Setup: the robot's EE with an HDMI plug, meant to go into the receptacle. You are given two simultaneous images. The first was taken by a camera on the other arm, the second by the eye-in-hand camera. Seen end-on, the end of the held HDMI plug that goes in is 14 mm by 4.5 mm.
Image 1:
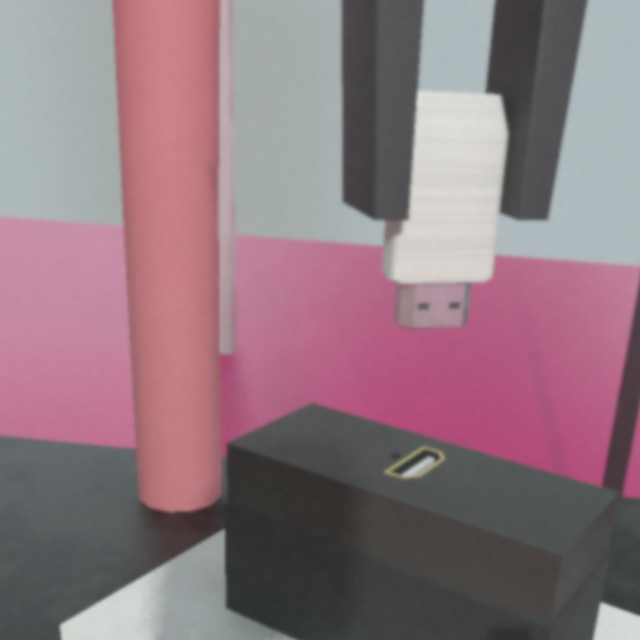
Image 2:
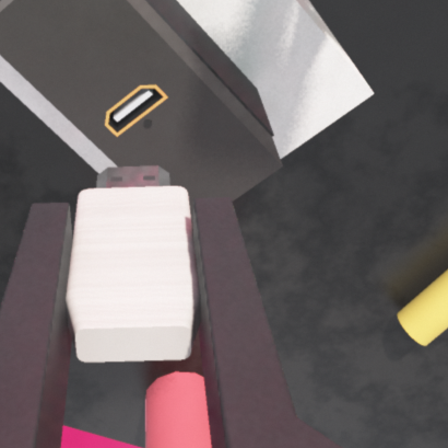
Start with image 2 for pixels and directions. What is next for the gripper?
Turn the HDMI plug 39.3 degrees anticlockwise, as seen from its rear end. Shift the HDMI plug 1.5 mm further from the camera. Then push it straight in.
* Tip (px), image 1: [432, 324]
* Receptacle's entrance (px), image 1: [418, 463]
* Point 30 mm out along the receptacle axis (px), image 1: [430, 321]
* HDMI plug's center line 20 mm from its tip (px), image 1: [442, 216]
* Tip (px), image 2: [133, 175]
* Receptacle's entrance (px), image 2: [132, 108]
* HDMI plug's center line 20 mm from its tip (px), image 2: [133, 244]
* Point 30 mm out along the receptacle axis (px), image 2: [132, 182]
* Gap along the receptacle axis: 29.7 mm
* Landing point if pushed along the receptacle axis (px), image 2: [133, 102]
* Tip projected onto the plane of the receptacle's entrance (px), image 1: [420, 466]
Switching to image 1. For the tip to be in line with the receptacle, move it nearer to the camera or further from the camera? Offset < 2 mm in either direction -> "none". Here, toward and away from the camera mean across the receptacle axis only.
none
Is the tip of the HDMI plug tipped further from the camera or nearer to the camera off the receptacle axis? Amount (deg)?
0.0 degrees
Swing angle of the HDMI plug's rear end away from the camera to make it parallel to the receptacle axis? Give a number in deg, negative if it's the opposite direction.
0.0
